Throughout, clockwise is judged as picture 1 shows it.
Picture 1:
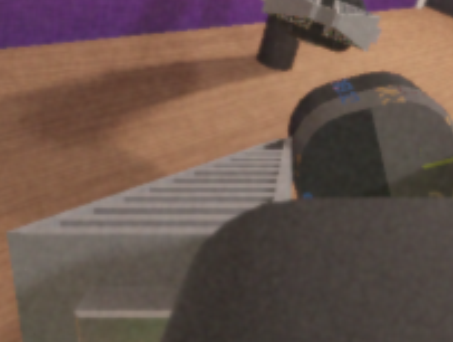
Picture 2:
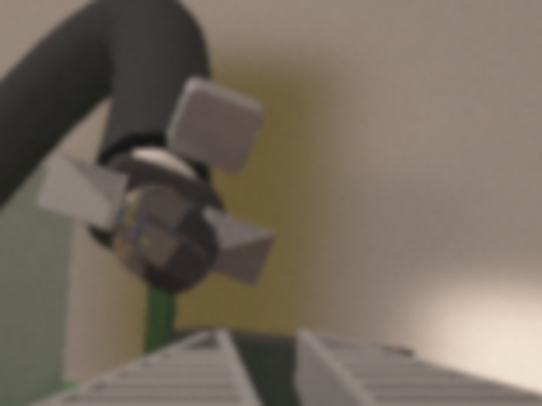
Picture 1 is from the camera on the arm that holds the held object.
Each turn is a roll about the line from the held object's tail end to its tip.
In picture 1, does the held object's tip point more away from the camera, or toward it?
away
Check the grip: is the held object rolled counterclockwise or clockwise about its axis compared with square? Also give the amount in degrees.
counterclockwise, 13.8°
